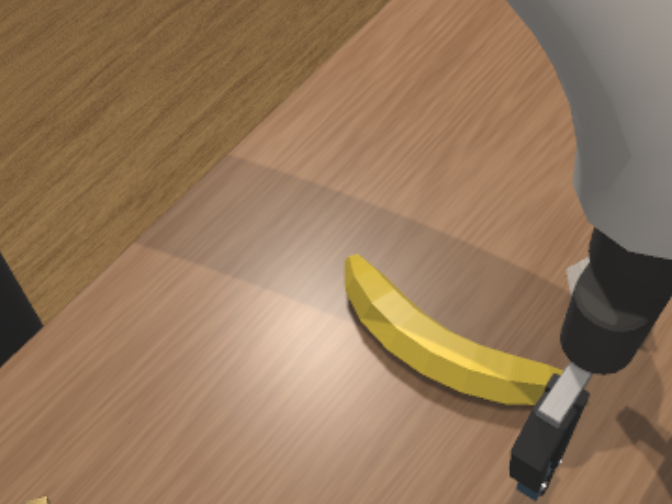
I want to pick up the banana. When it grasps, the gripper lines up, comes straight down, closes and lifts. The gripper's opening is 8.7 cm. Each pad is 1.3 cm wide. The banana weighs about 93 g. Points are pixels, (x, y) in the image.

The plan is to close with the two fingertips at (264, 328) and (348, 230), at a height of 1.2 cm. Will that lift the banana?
No
